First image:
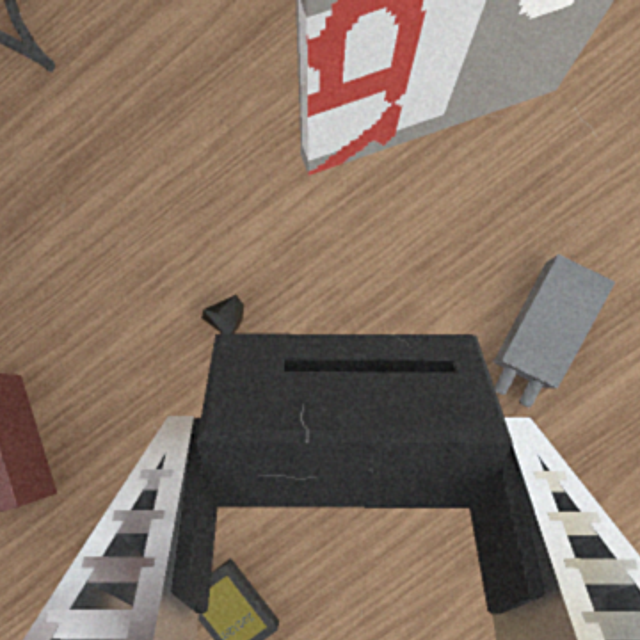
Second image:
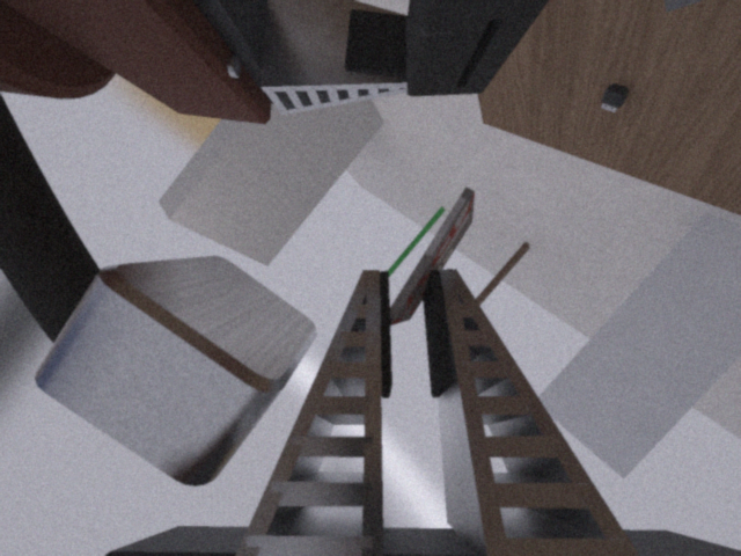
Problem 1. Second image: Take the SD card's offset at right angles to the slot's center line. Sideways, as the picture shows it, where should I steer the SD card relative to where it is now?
Further right
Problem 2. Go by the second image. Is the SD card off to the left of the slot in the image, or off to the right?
It's off to the left.
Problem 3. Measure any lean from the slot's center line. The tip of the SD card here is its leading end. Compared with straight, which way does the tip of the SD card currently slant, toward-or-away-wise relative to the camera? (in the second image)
Away from the camera
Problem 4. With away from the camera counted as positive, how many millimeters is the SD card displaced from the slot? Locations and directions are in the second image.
2 mm
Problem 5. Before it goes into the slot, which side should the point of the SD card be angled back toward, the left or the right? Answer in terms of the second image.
It should be angled back toward the left.
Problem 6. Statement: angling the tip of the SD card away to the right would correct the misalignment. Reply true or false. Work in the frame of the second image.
false
